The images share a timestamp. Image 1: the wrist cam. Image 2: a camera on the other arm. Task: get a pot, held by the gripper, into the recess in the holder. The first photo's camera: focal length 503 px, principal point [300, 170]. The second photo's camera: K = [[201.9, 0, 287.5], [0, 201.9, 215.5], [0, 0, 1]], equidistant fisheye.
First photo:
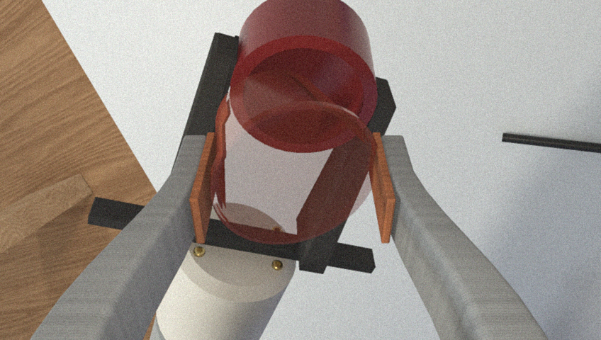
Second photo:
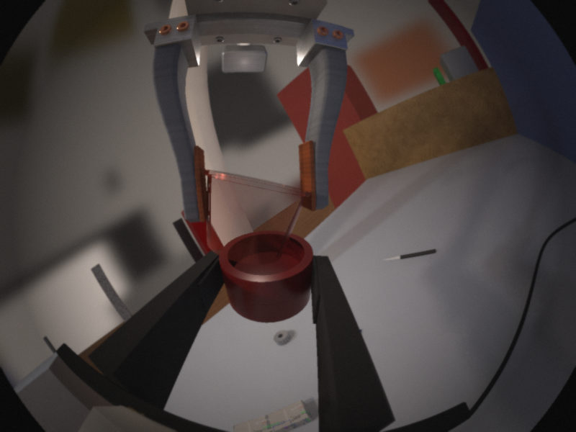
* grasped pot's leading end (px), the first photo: [271, 120]
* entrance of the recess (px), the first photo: [303, 100]
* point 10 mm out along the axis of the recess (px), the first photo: [303, 120]
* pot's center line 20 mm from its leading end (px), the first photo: [287, 157]
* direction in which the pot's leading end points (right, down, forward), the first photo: [-0.27, -0.59, 0.76]
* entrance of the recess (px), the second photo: [265, 251]
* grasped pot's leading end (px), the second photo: [244, 247]
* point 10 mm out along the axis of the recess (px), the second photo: [264, 233]
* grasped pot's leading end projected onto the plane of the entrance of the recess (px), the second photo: [246, 257]
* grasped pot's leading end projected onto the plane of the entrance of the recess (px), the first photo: [271, 108]
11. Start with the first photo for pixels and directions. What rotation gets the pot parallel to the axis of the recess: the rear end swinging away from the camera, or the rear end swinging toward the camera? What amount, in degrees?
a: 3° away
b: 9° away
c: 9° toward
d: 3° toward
b
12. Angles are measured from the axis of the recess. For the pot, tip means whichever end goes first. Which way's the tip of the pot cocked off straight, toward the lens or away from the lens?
Away
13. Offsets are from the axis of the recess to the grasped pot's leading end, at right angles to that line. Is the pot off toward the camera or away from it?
away
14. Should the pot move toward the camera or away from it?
toward
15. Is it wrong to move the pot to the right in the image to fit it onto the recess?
No
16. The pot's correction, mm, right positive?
9.9 mm
